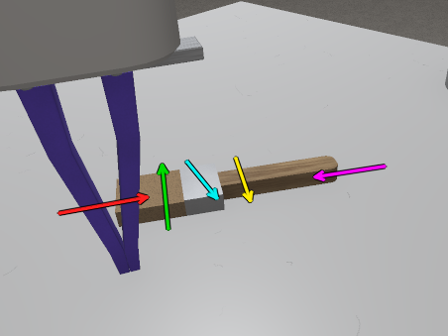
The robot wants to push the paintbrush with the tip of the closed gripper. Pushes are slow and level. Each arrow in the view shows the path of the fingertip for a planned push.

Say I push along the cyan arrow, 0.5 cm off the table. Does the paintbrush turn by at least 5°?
Yes
